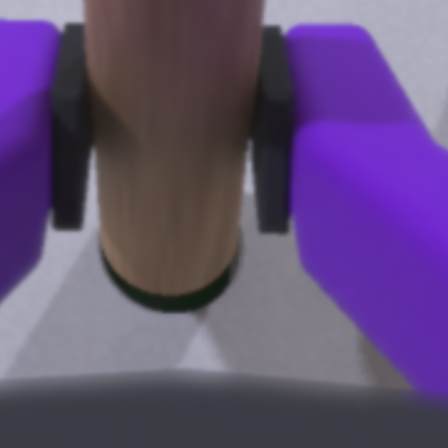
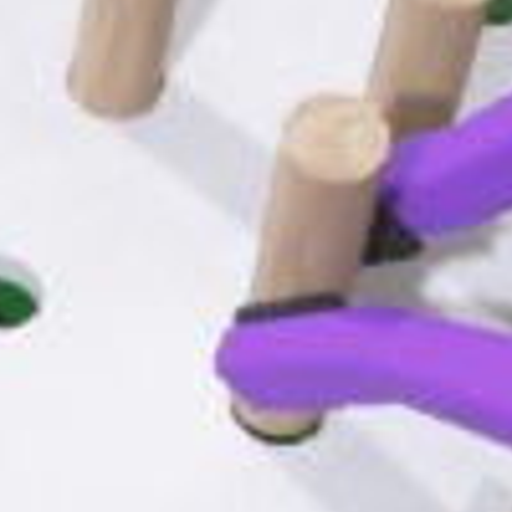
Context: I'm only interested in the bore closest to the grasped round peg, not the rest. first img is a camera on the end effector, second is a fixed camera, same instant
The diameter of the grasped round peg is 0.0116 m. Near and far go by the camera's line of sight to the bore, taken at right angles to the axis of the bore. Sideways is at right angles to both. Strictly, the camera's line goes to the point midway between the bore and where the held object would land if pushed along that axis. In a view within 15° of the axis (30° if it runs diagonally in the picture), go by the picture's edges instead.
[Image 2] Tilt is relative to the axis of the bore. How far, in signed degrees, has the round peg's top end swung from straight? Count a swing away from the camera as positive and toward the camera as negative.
-7°
